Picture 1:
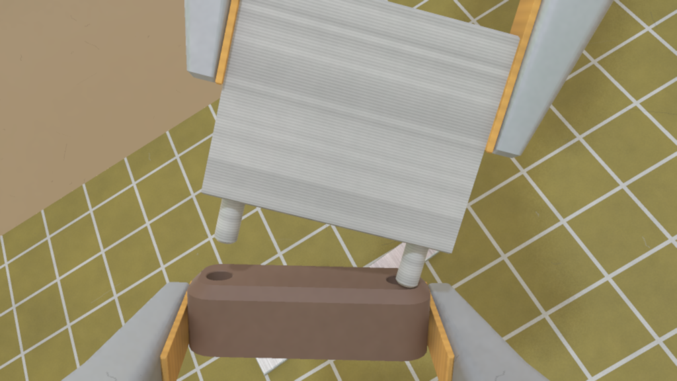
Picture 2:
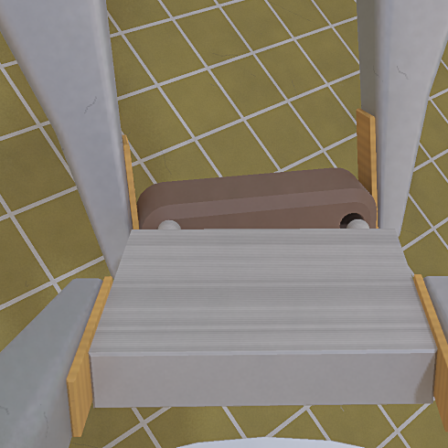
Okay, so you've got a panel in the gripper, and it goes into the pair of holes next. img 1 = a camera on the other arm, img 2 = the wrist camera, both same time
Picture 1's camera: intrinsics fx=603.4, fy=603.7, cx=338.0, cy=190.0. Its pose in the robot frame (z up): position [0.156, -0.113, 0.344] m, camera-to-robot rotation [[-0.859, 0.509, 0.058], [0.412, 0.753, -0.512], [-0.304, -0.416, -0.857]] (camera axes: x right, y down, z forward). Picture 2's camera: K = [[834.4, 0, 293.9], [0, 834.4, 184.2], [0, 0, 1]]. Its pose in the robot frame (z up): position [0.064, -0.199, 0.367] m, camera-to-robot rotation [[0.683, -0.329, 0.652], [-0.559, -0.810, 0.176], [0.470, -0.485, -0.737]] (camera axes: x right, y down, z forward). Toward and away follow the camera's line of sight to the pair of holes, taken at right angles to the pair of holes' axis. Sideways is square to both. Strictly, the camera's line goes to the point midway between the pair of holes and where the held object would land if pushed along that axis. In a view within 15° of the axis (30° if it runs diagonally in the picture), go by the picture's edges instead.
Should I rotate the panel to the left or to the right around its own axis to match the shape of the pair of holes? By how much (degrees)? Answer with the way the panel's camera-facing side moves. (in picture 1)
0 deg
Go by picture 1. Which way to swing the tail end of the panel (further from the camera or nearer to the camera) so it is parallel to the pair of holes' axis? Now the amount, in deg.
Further, 1 deg
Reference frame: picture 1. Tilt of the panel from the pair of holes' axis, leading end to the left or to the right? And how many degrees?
Left, 13 deg
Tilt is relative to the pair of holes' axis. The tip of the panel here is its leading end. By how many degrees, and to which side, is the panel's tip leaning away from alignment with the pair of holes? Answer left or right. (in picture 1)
13 degrees, left
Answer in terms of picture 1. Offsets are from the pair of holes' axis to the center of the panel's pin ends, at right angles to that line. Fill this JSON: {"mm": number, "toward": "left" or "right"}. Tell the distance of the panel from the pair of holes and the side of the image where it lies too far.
{"mm": 1.5, "toward": "right"}
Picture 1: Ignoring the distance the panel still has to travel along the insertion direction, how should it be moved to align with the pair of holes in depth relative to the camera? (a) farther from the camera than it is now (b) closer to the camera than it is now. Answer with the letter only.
a
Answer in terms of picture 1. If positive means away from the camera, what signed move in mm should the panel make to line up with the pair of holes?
+3.8 mm
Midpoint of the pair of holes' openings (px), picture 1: [309, 277]
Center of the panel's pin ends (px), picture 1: [316, 262]
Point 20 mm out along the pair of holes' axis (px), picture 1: [310, 192]
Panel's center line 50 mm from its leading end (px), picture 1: [375, 35]
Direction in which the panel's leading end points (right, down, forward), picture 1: [-0.25, 0.94, 0.24]
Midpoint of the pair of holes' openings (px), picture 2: [266, 233]
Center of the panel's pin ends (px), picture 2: [264, 229]
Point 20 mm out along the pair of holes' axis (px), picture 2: [287, 275]
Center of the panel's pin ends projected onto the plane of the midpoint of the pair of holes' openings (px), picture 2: [258, 219]
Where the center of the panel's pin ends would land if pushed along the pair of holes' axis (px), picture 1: [315, 283]
